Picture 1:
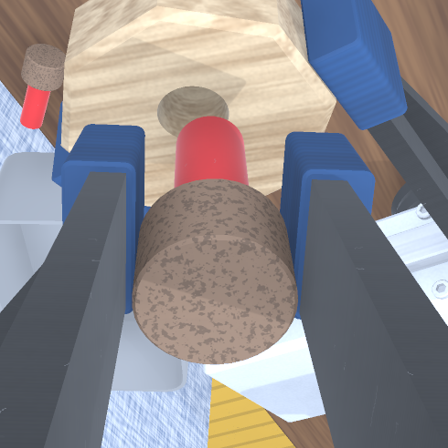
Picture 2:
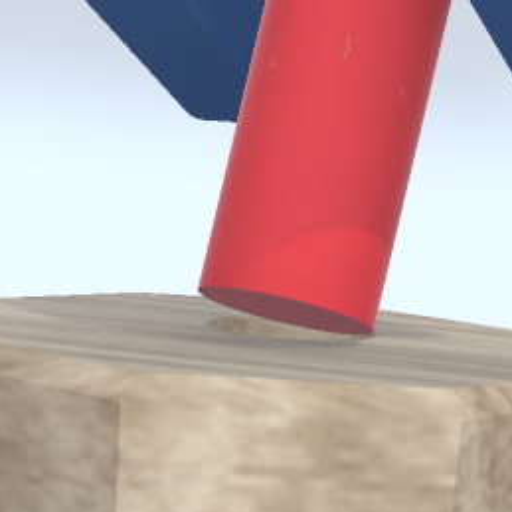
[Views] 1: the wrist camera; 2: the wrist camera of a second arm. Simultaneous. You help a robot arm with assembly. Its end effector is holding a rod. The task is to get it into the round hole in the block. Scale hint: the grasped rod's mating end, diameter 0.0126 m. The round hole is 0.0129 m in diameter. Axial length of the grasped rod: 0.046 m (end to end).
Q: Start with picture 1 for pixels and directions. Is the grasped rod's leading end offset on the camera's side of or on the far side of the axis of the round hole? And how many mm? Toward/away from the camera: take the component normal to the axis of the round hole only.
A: far side, 6.2 mm

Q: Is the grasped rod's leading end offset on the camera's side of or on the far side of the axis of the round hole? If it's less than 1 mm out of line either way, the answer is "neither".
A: far side
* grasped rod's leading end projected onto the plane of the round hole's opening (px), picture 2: [283, 339]
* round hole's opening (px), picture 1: [193, 114]
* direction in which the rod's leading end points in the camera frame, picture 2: [-0.23, 0.97, 0.01]

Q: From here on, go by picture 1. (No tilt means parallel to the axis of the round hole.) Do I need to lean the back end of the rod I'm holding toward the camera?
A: No.
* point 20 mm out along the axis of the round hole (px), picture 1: [190, 196]
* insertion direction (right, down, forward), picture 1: [0.00, -0.76, 0.65]
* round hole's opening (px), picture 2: [290, 328]
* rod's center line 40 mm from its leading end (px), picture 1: [214, 278]
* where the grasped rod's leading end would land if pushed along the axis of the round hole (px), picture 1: [210, 139]
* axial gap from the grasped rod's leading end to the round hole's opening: 2.0 mm
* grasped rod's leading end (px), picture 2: [285, 311]
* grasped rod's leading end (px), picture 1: [210, 147]
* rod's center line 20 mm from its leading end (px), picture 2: [351, 30]

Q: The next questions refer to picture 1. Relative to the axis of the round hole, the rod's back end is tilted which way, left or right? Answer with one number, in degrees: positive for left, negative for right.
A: -1

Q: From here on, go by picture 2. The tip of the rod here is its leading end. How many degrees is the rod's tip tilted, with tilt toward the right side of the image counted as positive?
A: -9°
